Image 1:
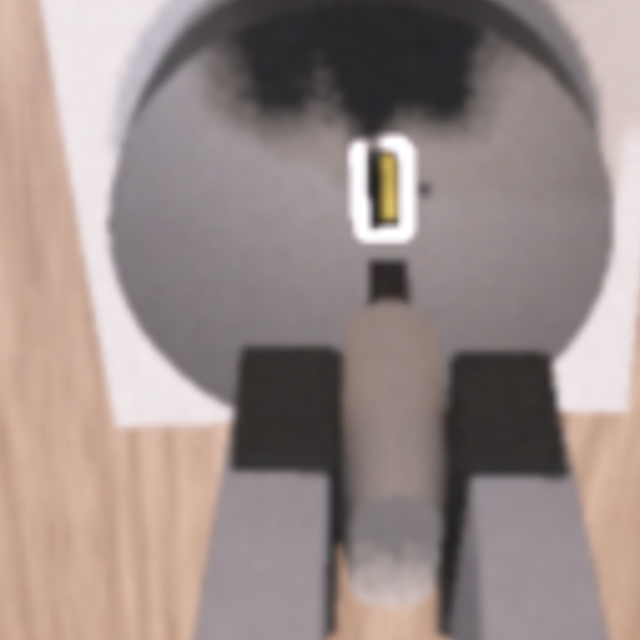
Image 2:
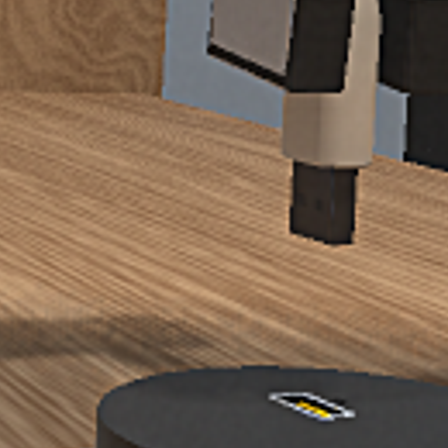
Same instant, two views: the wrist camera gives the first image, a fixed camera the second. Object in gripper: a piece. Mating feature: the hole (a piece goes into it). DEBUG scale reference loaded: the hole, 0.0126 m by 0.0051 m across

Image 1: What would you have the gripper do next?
Turn the piece 3.8° anticlockwise, as seen from its rear end. Then slide it straight in.
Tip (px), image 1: [386, 303]
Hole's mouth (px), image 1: [383, 190]
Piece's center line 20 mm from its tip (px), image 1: [389, 413]
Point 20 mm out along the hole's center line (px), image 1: [386, 274]
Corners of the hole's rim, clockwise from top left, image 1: [361, 148], [401, 147], [403, 231], [365, 232]
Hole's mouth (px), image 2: [311, 405]
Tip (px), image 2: [320, 238]
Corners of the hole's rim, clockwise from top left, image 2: [274, 396], [301, 394], [348, 414], [321, 417]
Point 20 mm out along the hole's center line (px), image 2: [319, 277]
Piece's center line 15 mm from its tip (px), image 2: [326, 141]
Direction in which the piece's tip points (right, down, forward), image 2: [-0.05, 1.00, 0.07]
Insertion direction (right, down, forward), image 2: [-0.05, 1.00, 0.07]
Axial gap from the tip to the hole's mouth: 26 mm
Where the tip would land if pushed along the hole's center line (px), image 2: [310, 405]
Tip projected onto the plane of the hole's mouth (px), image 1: [382, 190]
